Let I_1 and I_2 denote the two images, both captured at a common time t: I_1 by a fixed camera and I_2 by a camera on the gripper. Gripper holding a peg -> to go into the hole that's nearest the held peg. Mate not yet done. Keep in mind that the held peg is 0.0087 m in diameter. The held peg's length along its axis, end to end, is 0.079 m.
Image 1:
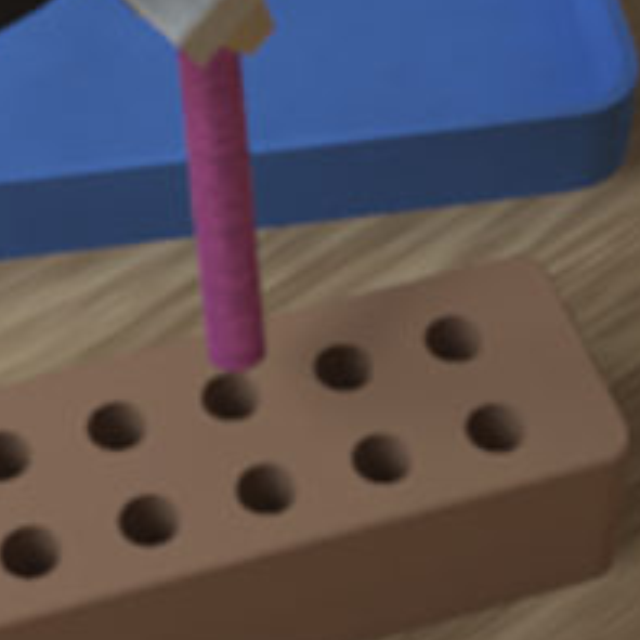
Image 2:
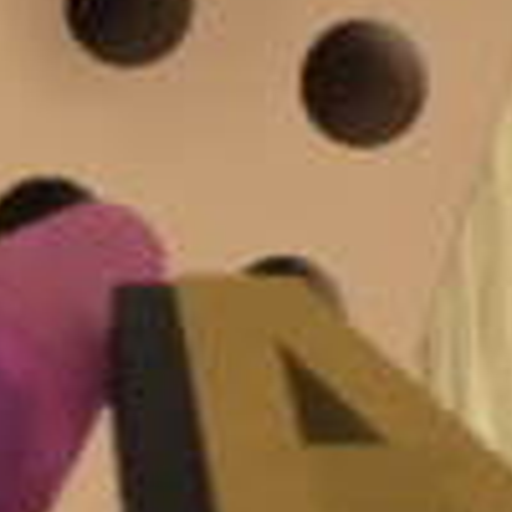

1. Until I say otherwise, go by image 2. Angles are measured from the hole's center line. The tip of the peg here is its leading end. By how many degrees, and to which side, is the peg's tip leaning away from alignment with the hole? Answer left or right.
13.1 degrees, right
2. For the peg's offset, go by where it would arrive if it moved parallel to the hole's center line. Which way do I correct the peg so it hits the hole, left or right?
left
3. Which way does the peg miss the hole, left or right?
right
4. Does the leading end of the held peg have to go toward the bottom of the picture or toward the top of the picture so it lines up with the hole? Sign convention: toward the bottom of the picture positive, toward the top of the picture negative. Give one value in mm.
0.1
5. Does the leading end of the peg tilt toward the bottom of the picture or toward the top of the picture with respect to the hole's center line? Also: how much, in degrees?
down, 6.1°
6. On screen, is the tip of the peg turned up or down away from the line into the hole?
down
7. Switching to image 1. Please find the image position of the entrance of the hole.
(231, 396)
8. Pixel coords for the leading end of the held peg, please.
(237, 359)
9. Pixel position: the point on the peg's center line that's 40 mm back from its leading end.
(216, 129)
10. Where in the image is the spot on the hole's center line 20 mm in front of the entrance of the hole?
(227, 312)
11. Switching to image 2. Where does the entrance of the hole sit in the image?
(46, 242)
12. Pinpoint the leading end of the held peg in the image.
(101, 267)
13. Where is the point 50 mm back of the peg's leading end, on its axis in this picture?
(22, 341)
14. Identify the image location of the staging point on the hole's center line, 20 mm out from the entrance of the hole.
(92, 294)
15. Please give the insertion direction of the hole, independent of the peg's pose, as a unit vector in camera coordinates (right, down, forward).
[-0.07, 0.00, 1.00]
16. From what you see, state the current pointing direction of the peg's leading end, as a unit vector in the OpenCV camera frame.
[0.16, 0.10, 0.98]
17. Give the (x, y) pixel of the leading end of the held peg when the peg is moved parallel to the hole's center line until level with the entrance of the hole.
(76, 240)
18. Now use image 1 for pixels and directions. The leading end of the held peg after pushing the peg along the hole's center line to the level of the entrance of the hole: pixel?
(239, 405)
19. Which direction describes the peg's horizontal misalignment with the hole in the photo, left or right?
Right
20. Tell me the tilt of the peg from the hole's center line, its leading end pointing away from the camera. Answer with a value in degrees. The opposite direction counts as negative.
-14.4
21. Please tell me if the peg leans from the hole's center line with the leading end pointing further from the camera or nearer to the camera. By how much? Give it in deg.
nearer, 14.4°
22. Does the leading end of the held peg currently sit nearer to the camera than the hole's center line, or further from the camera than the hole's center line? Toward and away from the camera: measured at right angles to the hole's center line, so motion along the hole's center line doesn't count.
nearer
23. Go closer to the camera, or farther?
Farther.
